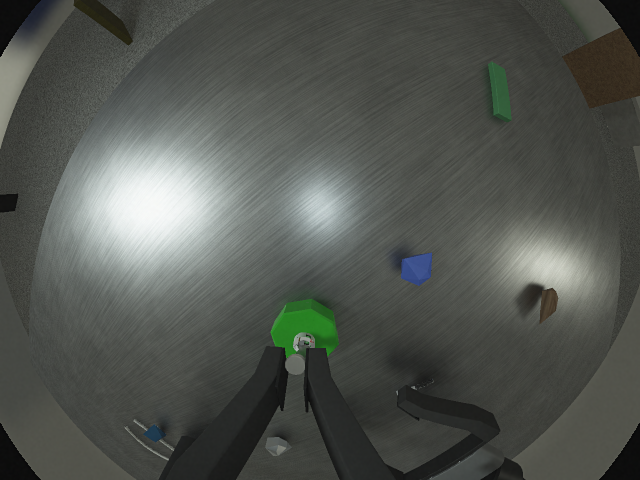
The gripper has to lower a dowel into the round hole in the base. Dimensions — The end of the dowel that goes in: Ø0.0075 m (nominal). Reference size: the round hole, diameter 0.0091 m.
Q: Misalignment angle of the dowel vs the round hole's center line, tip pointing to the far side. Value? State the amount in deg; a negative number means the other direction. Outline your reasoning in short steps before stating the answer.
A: Tip at (305, 350)
30 mm back along its center line: (295, 364)
If it were straight, that would be at (302, 381)
The difference has a component of 13.5 px to the near side
At about 1.36 px/mm, that's 13.5 / 1.36 = 9.9 mm
Its back end leans asin(9.9 / 30) = 19° that way, so its tip points to the far side
Final answer: 19
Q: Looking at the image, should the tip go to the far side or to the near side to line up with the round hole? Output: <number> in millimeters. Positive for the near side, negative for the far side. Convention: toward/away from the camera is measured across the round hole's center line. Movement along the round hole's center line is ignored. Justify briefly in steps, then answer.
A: Tip at (305, 350), round hole at (304, 345)
Gap along the axis ≈ 6.3 mm
Pushed straight in, it lands at (305, 344)
Its miss has a component of 1.1 px to the near side
Scale that way ≈ 1.2 px/mm
Offset = 1.1 / 1.2 = 0.9 mm
Final answer: -0.9
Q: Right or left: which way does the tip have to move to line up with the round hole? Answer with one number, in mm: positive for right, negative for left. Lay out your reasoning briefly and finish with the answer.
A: Tip at (305, 350), round hole at (304, 345)
Gap along the axis ≈ 6.3 mm
Pushed straight in, it lands at (305, 344)
Its miss has a component of 1.8 px right
Scale that way ≈ 1.51 px/mm
Offset = 1.8 / 1.51 = 1.2 mm
Final answer: -1.2
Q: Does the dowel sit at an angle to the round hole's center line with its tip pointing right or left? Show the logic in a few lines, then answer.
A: Tip at (305, 350)
30 mm back along its center line: (295, 364)
If it were straight, that would be at (302, 381)
The difference has a component of 8.0 px left
At about 1.93 px/mm, that's 8.0 / 1.93 = 4.1 mm
Its back end leans asin(4.1 / 30) = 8° that way, so its tip points right
Final answer: right
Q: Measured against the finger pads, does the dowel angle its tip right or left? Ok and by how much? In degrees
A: 6° right
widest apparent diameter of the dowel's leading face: 12 px
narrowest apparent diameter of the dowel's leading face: 11 px
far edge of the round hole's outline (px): (303, 351)
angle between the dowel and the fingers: 30°
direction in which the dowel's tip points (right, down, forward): [0.10, 0.21, 0.97]
